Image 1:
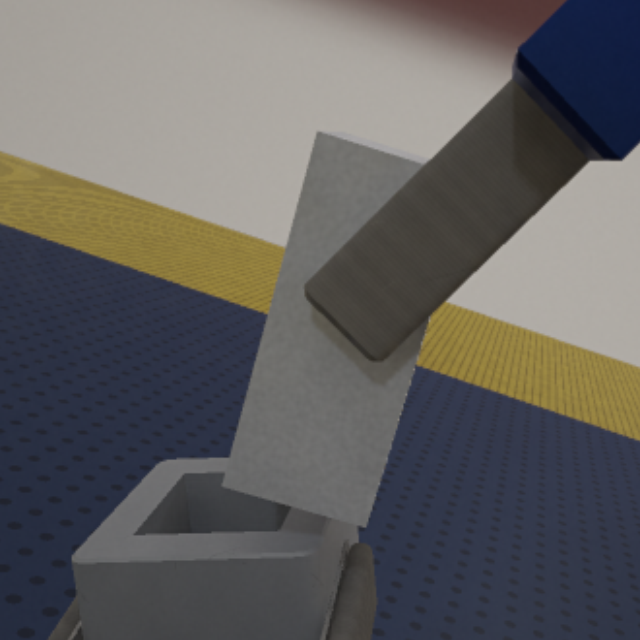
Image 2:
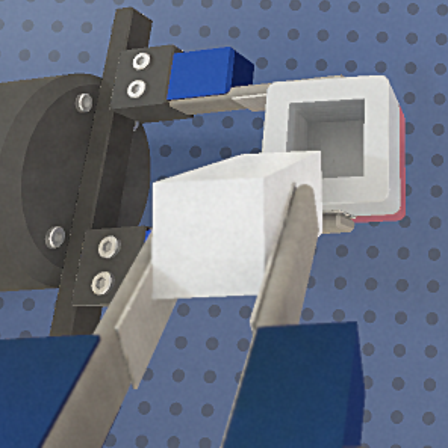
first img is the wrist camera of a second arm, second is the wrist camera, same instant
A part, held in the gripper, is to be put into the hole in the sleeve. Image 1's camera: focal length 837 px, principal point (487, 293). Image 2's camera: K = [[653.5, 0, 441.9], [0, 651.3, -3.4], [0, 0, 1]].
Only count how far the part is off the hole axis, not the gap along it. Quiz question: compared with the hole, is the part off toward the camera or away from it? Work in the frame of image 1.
Toward it
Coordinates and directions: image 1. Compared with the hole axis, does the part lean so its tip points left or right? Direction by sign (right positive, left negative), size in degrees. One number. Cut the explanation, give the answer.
-18.7
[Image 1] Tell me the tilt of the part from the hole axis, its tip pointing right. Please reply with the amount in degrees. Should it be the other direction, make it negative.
-18.7
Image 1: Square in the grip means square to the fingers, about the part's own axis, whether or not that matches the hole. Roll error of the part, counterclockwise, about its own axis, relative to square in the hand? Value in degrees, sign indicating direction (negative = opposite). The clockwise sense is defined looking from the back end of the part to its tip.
0.1
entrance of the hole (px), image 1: (228, 499)
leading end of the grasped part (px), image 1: (309, 477)
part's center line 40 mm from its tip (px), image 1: (398, 168)
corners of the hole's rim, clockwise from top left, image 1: (184, 473), (309, 469), (279, 530), (132, 535)
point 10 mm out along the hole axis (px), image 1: (221, 429)
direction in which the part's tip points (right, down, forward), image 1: [-0.30, 0.94, 0.17]
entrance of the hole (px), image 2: (325, 138)
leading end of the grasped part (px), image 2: (282, 192)
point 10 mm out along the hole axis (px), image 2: (314, 127)
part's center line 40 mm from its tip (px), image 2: (212, 235)
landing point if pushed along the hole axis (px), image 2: (290, 197)
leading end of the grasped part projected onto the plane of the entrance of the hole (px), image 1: (313, 523)
